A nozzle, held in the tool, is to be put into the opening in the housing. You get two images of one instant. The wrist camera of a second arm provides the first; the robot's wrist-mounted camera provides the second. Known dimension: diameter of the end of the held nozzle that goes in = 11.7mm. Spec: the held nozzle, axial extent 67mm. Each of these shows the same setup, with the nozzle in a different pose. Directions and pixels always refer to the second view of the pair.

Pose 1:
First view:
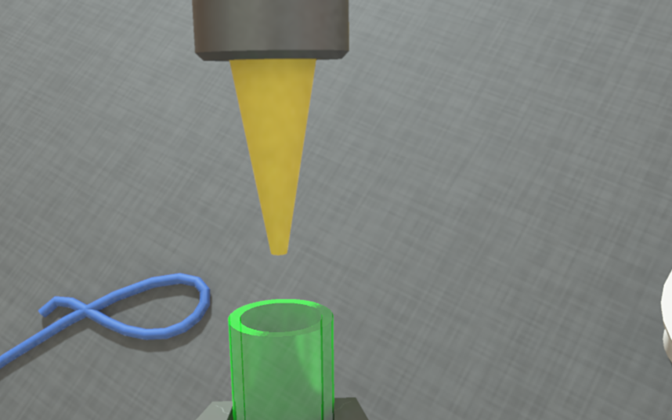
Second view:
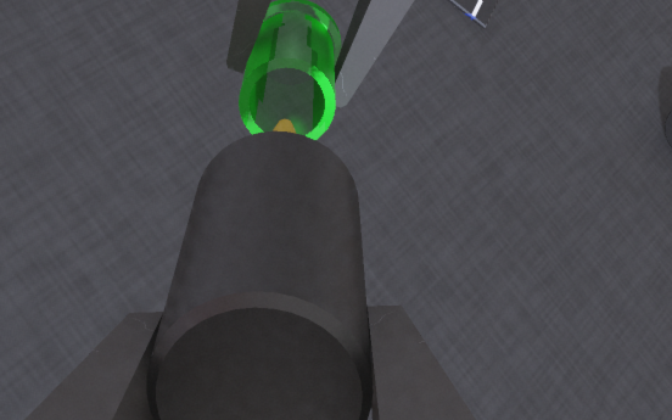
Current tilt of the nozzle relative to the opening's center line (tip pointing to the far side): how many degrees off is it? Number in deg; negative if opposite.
0
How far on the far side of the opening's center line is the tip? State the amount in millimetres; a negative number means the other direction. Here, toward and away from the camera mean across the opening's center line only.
0.0
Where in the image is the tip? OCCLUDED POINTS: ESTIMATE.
x=284, y=126
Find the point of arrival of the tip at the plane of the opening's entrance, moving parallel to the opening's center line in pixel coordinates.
x=287, y=104

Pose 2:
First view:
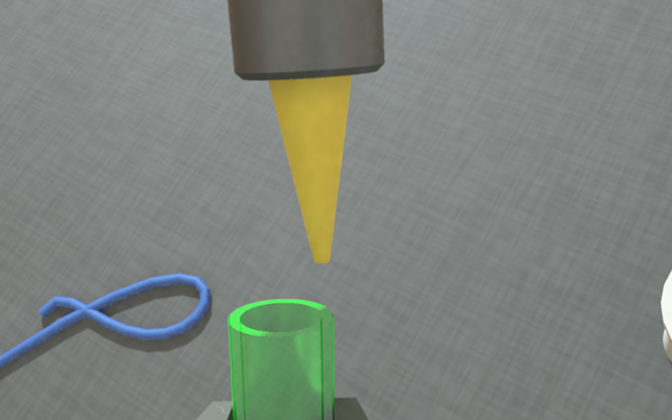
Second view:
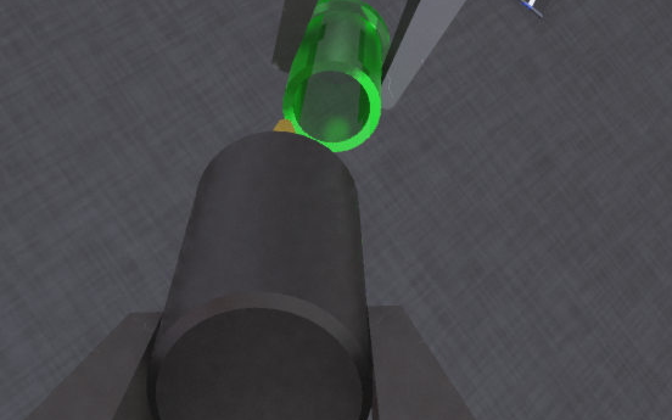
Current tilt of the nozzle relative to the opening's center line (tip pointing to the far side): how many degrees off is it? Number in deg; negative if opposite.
2
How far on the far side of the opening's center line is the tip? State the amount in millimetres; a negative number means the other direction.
1.3
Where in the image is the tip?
x=284, y=126
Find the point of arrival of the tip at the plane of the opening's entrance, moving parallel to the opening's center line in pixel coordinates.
x=289, y=107

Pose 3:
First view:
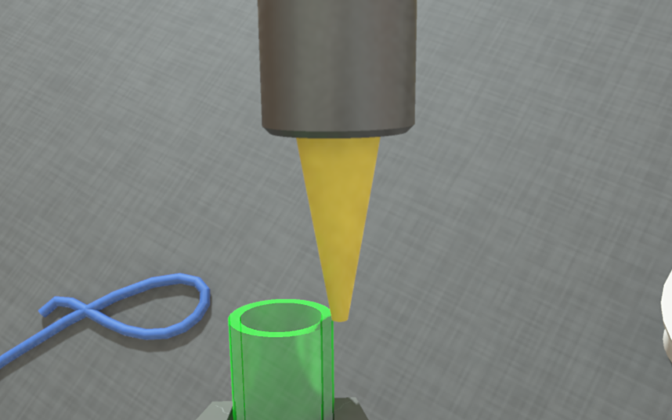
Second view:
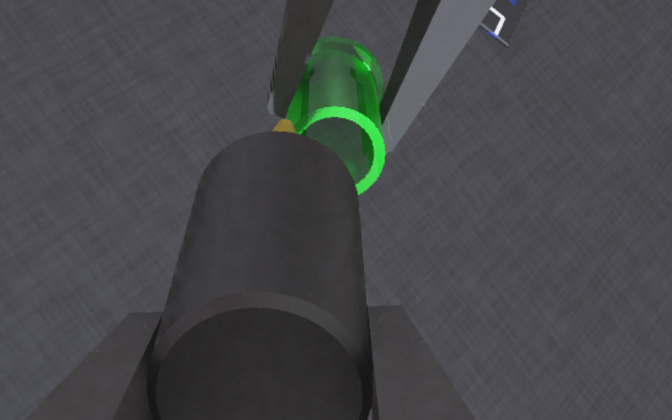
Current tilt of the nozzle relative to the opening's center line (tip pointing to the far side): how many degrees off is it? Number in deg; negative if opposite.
0
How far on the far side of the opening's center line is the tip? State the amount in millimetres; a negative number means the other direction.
-4.4
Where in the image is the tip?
x=284, y=126
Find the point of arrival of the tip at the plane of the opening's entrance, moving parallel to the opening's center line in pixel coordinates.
x=284, y=125
